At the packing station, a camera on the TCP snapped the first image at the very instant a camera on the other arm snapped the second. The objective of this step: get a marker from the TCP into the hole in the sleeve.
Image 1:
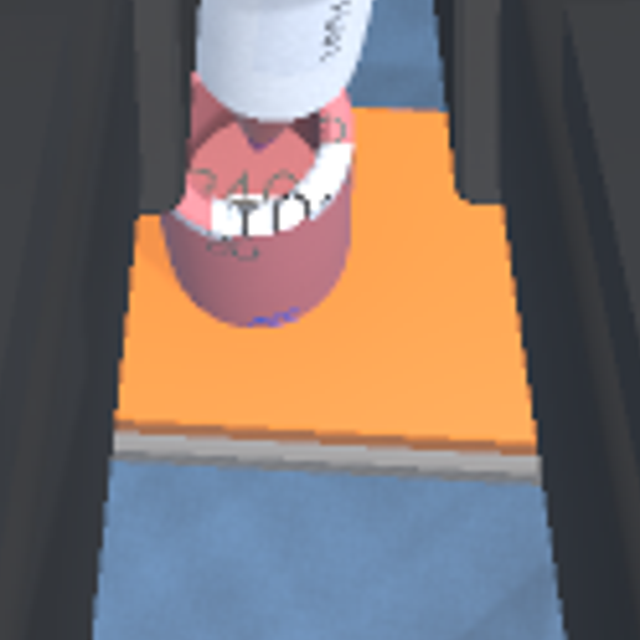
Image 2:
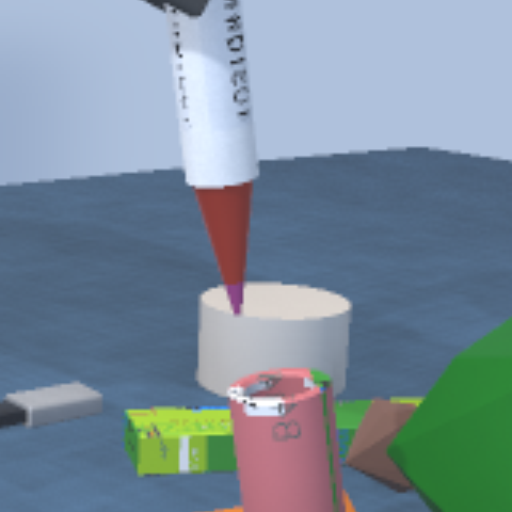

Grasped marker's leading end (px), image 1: [258, 144]
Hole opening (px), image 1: [248, 128]
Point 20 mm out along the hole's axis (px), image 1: [241, 64]
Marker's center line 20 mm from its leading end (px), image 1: [269, 75]
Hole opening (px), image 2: [279, 384]
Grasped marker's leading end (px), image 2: [237, 314]
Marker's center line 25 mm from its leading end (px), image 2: [225, 200]
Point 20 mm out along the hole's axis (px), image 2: [268, 296]
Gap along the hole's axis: 17.7 mm
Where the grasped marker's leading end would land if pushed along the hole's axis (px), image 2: [247, 392]
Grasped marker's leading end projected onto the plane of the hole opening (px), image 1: [263, 197]
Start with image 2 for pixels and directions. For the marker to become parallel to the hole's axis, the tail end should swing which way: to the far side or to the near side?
Far side
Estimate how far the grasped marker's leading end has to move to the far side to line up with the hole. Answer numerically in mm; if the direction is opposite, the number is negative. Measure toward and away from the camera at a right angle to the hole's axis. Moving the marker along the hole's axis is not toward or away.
3.0
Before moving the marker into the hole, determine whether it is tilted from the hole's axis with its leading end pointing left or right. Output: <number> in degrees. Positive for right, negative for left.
-1
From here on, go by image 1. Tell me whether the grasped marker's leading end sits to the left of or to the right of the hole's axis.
Right
